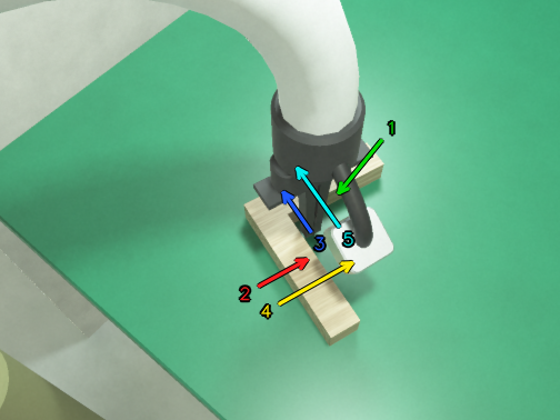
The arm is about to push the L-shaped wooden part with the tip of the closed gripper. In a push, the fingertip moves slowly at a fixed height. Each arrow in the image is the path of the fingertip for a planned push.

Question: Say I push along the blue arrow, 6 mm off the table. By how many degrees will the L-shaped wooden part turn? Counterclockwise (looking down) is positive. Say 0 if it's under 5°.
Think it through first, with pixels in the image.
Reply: The push goes from (310, 231) to (283, 192).
In the image, it goes mostly up.
The center of mass is at (311, 229).
The push's line passes through the center of mass.
Pushing up, through the center of mass, slides it with almost no turn.
Answer: 0
